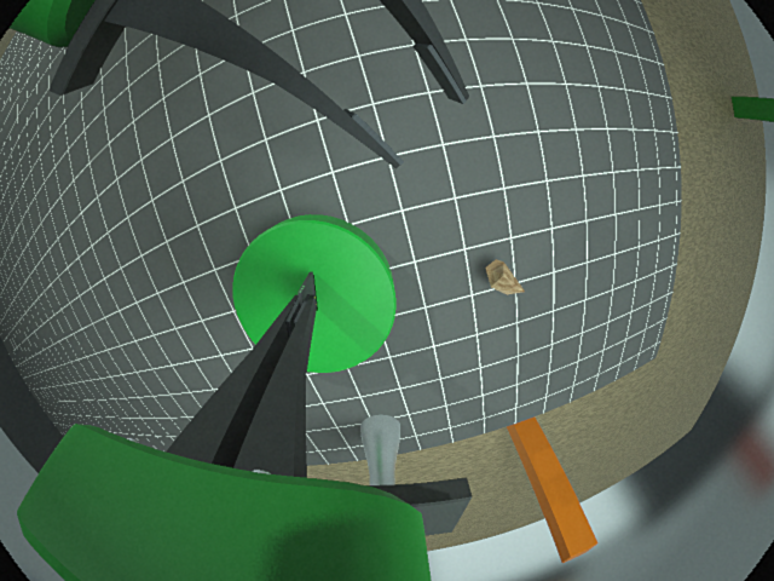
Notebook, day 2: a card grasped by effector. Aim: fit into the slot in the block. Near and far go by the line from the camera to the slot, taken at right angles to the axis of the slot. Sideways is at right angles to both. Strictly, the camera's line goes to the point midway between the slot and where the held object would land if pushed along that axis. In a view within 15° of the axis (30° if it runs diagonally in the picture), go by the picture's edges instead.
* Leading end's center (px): (313, 289)
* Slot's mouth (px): (313, 293)
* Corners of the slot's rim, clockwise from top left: (308, 274), (314, 274), (318, 310), (312, 310)
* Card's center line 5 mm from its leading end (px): (311, 292)
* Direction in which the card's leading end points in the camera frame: [-0.05, -0.40, 0.91]
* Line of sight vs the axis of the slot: 27°
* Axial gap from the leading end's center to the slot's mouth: 1 mm
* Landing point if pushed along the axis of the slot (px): (313, 288)
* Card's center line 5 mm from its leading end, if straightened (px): (311, 292)
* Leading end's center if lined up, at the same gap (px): (312, 294)

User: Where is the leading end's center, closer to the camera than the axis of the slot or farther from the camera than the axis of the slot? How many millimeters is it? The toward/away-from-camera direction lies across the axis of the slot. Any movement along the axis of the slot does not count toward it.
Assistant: Closer, 3 mm

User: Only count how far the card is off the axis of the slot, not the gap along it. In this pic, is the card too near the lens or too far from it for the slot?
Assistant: Too near

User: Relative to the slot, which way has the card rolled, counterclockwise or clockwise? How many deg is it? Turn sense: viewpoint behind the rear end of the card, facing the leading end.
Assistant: 0°

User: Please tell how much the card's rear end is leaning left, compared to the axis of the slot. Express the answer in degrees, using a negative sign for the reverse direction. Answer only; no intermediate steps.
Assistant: -1
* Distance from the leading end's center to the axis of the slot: 3 mm
